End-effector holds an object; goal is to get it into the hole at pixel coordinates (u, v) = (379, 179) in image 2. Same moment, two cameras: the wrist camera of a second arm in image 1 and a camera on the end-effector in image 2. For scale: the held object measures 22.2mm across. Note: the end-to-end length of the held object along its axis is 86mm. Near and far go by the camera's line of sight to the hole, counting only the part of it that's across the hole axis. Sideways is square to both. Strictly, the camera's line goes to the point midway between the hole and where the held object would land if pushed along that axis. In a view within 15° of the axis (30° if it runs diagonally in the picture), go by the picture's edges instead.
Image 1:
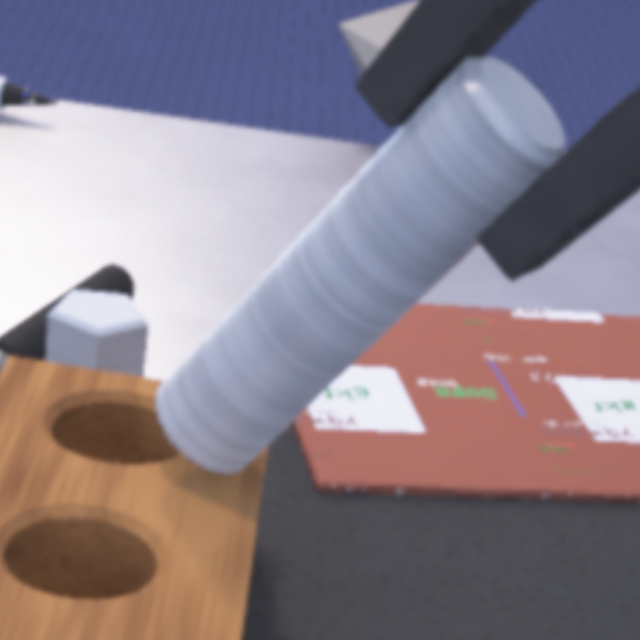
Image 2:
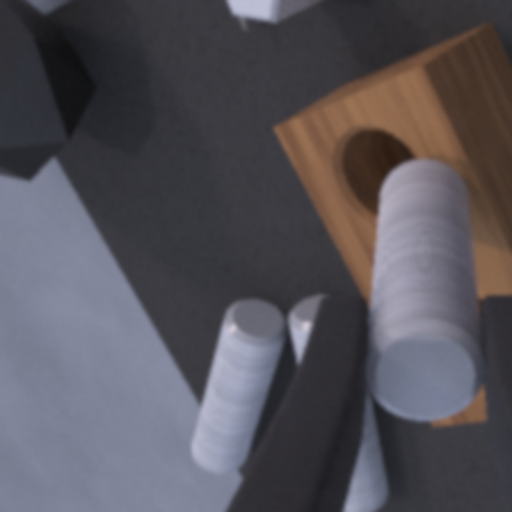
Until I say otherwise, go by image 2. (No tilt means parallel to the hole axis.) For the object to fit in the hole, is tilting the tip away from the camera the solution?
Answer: No
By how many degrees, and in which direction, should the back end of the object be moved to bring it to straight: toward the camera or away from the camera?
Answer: 28.6°, away from the camera
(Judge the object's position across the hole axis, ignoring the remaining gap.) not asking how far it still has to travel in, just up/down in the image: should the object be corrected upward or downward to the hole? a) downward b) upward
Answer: b
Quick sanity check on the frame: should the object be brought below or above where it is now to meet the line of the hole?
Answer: Above
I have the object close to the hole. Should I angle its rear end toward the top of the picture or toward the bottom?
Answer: Top
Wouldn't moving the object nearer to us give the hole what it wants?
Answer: No
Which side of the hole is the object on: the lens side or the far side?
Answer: the lens side
